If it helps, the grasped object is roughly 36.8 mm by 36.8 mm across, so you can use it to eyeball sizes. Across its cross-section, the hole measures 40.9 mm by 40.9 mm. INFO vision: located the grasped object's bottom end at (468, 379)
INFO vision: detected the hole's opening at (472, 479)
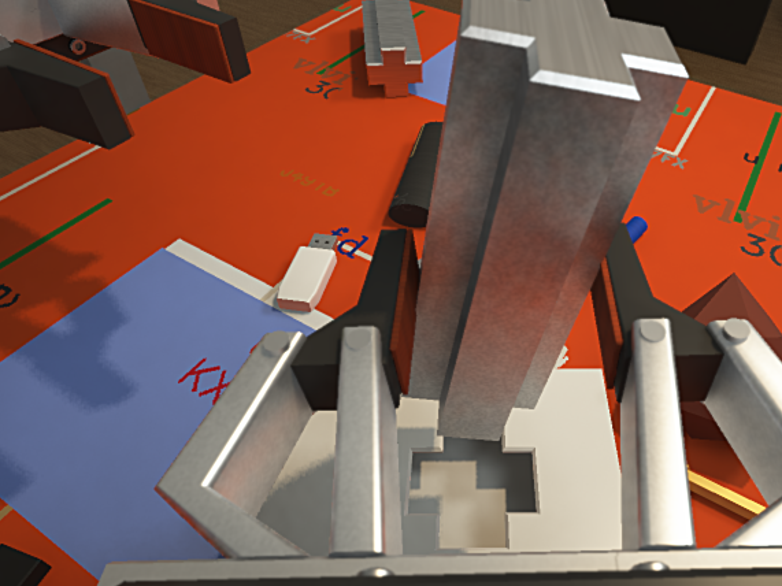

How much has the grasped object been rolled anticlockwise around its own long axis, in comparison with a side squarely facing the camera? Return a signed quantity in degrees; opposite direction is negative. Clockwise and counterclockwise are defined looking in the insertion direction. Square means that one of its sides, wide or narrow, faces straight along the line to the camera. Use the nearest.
+13

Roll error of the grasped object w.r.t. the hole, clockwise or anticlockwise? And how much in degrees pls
1° clockwise

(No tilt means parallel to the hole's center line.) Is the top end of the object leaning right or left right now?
Right

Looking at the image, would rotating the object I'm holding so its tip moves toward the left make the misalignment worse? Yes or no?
Yes

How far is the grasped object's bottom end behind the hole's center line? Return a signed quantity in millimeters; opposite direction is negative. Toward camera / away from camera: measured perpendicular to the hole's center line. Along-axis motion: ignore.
+8.6

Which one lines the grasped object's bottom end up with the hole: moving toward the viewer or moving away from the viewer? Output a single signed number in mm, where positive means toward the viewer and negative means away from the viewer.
+8.6
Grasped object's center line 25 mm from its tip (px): (484, 326)
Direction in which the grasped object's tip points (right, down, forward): [-0.20, 0.71, 0.67]
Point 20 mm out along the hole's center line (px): (473, 451)
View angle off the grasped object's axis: 34°
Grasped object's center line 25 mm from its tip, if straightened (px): (470, 325)
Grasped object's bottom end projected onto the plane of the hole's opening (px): (466, 454)
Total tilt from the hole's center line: 9°
